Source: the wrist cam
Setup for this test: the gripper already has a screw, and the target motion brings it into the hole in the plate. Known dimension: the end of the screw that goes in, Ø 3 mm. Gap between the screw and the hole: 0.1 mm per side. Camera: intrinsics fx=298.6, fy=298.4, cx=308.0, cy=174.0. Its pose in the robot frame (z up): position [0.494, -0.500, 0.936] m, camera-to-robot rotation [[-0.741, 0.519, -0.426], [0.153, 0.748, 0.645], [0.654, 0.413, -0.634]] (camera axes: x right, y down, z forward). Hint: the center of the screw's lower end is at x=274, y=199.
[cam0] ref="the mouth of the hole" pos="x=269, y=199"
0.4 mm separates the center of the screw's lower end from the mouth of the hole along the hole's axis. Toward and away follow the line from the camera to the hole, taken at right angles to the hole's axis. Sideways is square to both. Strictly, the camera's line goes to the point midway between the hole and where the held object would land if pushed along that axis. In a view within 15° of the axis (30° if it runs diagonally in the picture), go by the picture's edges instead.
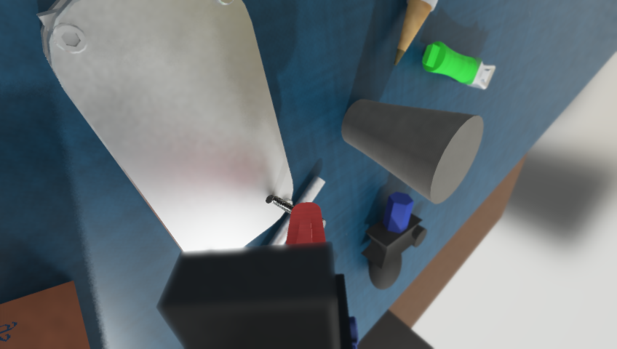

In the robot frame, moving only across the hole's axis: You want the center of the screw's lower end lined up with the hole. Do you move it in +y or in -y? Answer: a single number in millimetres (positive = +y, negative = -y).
-1.0

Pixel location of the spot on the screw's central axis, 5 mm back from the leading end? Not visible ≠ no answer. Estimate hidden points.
x=285, y=206

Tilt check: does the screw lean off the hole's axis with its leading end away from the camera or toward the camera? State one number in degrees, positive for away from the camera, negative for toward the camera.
-10

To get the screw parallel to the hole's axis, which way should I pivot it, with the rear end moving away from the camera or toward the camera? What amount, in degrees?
Toward, 10°

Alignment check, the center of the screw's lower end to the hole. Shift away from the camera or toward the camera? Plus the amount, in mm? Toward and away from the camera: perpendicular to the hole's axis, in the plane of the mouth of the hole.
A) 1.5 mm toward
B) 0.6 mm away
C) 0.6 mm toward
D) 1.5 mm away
A

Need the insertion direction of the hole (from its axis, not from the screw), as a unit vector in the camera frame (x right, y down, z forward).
[-0.65, -0.41, 0.63]

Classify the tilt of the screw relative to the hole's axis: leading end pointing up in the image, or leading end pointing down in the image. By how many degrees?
Down, 6°

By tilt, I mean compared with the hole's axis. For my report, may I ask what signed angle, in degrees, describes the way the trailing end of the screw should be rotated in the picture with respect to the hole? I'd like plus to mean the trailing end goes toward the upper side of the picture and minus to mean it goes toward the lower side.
-6°

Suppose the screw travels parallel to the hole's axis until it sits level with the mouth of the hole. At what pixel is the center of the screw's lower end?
x=273, y=198

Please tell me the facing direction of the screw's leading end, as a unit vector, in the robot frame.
[0.17, -0.12, -0.98]

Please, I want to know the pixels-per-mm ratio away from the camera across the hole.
2.0

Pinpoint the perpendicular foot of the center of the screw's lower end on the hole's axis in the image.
x=270, y=199

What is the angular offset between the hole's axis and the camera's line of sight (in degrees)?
47°

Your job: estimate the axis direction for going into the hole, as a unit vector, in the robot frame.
[0.00, 0.00, -1.00]

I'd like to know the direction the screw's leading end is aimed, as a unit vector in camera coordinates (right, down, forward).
[-0.78, -0.40, 0.47]
